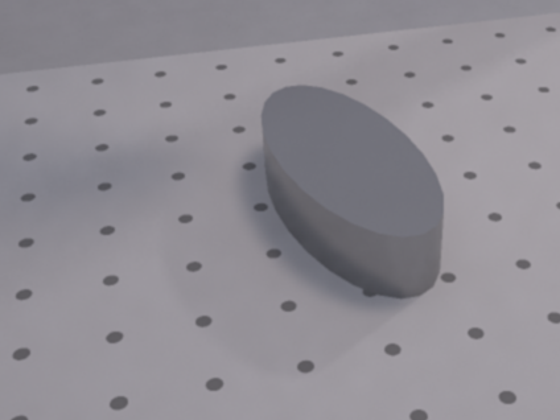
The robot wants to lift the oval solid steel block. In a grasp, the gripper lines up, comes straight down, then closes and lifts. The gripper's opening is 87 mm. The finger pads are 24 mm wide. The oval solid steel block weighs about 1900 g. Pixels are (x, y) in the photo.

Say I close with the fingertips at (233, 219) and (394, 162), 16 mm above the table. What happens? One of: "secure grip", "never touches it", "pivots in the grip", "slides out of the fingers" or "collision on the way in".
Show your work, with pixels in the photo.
Way in: a finger hits the oval solid steel block at (409, 142).
Answer: collision on the way in
